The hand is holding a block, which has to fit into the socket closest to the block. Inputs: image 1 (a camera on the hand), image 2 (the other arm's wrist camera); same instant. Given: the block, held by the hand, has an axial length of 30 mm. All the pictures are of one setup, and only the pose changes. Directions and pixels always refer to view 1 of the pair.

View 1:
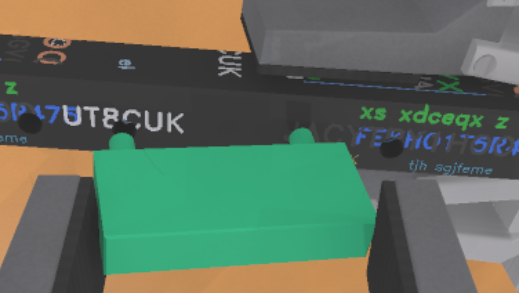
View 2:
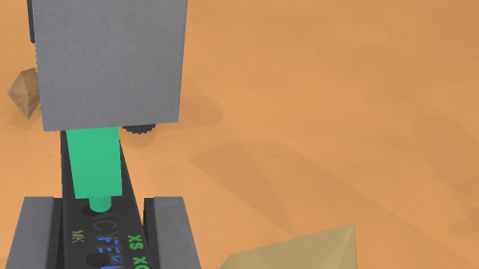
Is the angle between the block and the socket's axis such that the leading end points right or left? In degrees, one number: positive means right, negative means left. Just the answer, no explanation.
-13

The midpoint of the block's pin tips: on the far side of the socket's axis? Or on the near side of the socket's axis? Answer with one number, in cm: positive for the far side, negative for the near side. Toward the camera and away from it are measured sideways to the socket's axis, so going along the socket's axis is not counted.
-0.28

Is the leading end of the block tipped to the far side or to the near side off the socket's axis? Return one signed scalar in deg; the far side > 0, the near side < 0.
-4

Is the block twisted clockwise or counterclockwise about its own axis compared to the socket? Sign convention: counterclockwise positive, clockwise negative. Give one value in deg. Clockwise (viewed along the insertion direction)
-3
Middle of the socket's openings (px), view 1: [212, 136]
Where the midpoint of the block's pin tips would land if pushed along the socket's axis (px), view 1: [213, 124]
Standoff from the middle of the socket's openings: 0.46 cm

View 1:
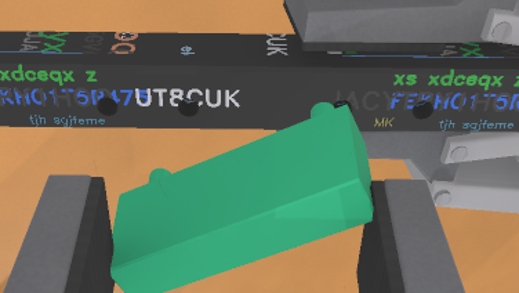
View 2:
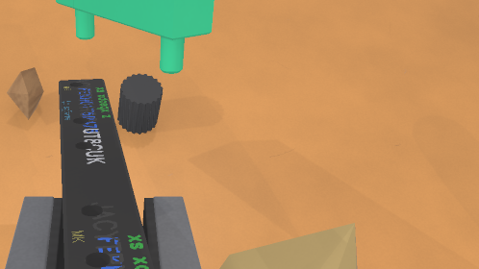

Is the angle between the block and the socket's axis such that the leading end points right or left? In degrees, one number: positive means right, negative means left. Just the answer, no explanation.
0

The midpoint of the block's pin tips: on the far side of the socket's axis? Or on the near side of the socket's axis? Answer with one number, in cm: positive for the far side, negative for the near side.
-0.99

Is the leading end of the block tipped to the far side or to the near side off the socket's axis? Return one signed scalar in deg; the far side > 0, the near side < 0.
0

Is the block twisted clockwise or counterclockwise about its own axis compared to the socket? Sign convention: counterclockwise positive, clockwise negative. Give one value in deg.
27
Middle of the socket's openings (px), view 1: [265, 108]
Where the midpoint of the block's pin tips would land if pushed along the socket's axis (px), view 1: [240, 71]
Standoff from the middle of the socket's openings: 2.78 cm

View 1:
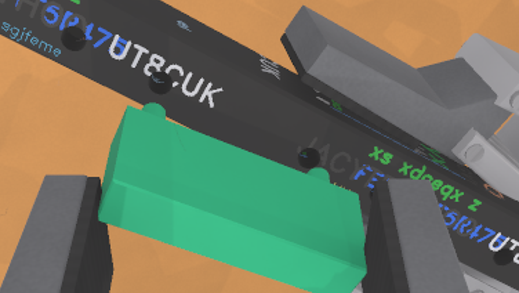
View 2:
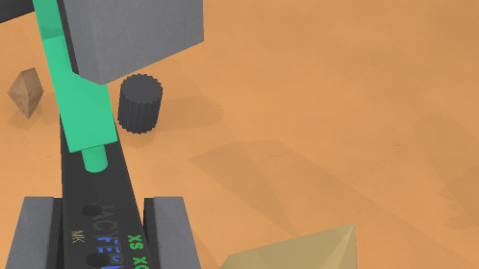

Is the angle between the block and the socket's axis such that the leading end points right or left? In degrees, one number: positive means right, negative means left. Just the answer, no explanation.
2

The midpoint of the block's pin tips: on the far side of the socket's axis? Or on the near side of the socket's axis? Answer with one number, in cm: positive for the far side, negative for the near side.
0.00

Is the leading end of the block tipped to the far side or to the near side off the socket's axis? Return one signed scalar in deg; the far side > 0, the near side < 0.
-10

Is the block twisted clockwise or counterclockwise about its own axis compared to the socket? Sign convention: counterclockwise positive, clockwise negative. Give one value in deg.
4
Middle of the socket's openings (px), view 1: [237, 121]
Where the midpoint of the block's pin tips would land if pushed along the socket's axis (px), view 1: [237, 121]
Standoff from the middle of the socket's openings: 1.10 cm
